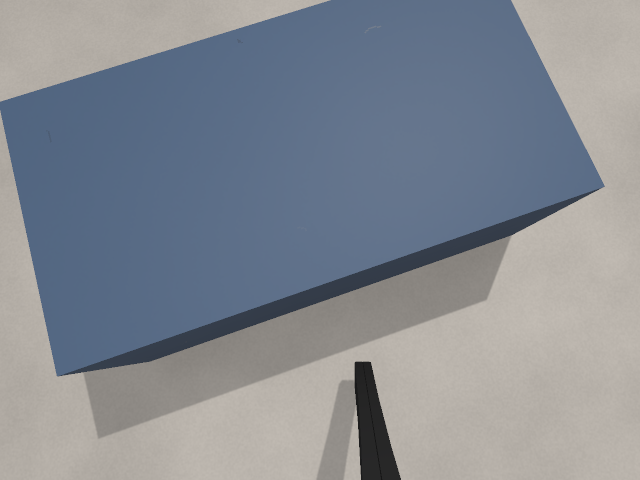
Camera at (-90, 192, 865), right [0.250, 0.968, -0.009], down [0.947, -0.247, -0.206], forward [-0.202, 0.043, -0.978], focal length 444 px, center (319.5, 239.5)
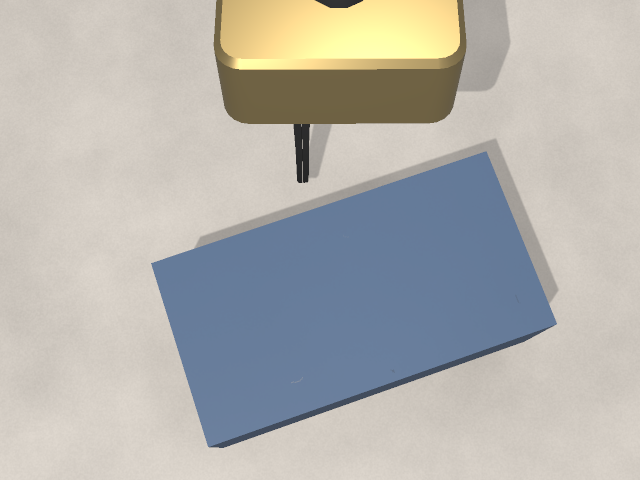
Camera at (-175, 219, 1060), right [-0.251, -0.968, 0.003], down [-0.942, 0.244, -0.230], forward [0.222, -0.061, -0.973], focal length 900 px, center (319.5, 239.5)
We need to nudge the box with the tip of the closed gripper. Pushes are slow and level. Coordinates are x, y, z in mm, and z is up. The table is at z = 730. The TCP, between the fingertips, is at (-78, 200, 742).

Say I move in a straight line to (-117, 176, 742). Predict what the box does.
It slides, and turns clockwise by about 20° (seen from above).

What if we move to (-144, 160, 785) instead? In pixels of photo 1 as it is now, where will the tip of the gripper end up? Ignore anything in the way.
(97, 102)

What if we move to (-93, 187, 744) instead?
(303, 328)
